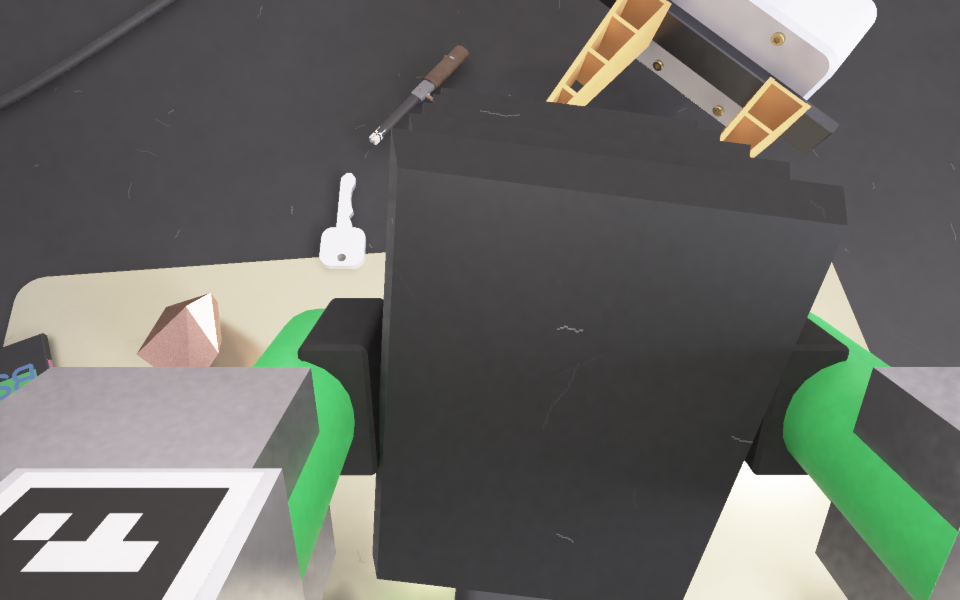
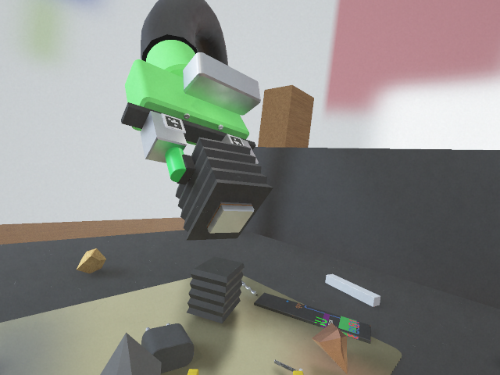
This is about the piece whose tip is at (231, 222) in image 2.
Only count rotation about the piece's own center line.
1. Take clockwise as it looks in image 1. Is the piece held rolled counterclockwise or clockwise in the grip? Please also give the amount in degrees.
clockwise, 7 deg
